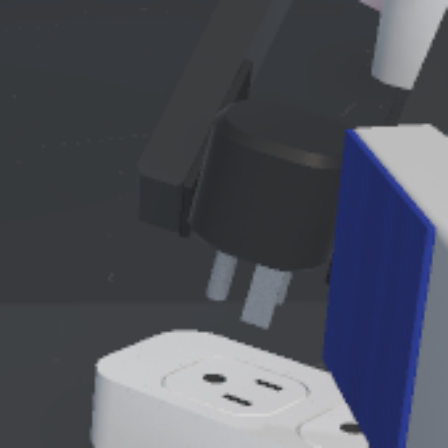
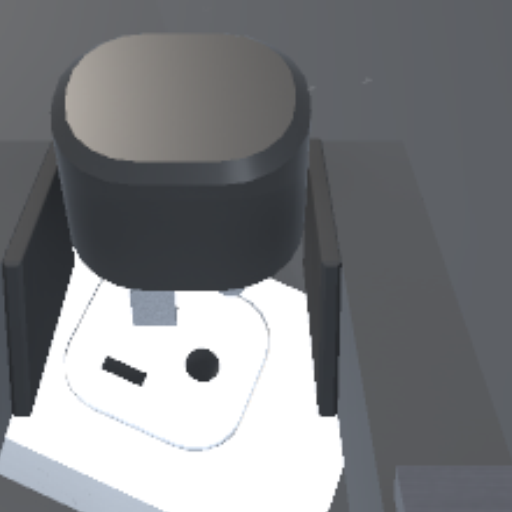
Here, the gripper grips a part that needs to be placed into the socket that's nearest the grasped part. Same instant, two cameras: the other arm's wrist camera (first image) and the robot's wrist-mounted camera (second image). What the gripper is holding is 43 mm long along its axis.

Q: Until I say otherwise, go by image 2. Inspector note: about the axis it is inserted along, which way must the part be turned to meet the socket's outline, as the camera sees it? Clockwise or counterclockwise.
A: clockwise
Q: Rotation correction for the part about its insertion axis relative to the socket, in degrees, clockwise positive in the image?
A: +21
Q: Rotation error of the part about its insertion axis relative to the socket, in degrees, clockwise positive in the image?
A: -21
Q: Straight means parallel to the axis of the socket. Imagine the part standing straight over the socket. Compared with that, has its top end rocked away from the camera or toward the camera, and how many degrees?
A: Away from the camera, 4 degrees.
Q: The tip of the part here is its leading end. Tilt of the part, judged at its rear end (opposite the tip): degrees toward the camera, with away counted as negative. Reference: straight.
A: -4°
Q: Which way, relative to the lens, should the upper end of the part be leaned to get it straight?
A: Toward the lens
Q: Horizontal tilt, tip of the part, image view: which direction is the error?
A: Right
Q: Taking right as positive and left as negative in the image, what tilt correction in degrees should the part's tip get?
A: -11°
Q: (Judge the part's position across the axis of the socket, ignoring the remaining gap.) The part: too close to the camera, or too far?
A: Too far
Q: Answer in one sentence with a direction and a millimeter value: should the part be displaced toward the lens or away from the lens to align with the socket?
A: It should be displaced 2.0 mm toward the lens.
